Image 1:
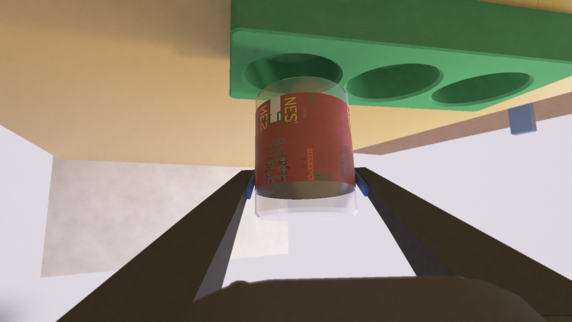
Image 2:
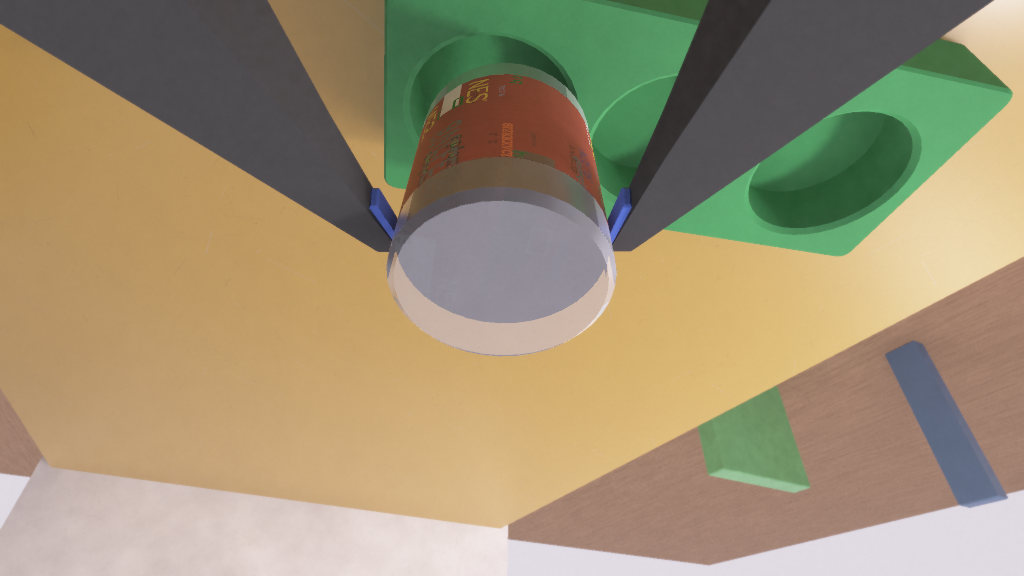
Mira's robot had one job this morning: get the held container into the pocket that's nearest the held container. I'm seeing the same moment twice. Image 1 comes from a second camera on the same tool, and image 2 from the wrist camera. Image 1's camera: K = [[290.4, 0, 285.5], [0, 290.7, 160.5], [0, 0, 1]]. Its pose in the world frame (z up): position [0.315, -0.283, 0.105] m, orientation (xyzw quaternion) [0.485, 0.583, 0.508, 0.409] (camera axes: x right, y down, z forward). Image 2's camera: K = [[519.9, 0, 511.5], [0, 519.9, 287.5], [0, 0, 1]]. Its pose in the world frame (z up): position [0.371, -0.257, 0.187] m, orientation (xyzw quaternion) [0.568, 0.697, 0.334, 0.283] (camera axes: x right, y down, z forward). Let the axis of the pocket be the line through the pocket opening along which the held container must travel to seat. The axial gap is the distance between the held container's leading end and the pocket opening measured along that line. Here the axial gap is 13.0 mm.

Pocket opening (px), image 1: (291, 79)
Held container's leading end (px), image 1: (301, 99)
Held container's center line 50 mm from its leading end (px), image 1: (304, 182)
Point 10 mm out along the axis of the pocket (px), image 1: (292, 94)
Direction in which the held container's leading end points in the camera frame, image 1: [-0.02, -0.96, 0.28]
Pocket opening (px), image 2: (491, 119)
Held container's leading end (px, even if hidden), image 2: (506, 143)
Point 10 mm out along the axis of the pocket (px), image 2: (490, 136)
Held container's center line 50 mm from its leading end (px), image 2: (503, 238)
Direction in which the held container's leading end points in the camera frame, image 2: [0.01, -0.70, 0.72]
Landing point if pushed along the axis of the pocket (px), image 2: (506, 120)
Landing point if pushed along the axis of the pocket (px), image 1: (300, 79)
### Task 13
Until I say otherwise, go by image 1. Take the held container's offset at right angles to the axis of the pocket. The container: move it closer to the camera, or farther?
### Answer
Closer
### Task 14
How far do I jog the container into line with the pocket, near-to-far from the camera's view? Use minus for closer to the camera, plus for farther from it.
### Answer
-0.9 mm
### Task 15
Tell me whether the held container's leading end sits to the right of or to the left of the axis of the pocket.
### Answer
Right
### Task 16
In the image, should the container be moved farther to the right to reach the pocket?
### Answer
No
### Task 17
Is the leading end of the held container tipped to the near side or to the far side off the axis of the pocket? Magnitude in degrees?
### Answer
Far side, 8°
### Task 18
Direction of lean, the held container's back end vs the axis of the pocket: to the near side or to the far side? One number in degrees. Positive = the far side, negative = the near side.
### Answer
-8
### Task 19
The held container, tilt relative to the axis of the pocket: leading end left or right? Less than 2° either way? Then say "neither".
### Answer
neither
